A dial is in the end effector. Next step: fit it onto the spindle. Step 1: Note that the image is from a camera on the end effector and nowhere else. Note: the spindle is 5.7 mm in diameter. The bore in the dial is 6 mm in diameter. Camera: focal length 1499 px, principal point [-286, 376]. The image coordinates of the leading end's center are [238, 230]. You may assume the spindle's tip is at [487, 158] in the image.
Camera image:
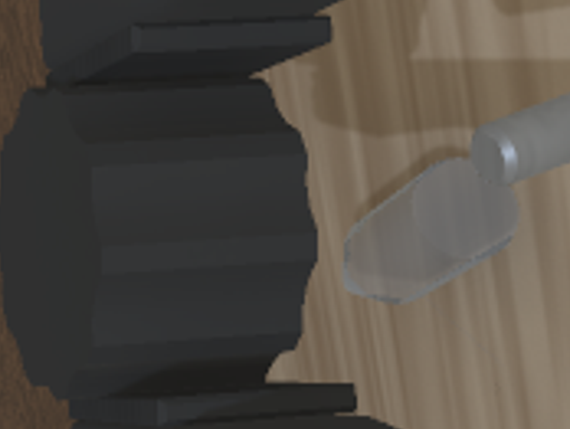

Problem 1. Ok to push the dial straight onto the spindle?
Not yet. Swing the dial's rear end 16 degrees toward the bottom of the picture, pivoting on its leading end. Shift the dial 0.002 m toward the bottom of the picture and 0.002 m to the far side. Then guide it straight on.
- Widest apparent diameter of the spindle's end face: 51 px
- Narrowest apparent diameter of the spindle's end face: 31 px
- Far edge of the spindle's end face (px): [472, 163]
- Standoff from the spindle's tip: 0.024 m
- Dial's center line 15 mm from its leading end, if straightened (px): [74, 291]
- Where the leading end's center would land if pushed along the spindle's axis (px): [497, 134]
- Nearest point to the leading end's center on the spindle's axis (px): [232, 252]
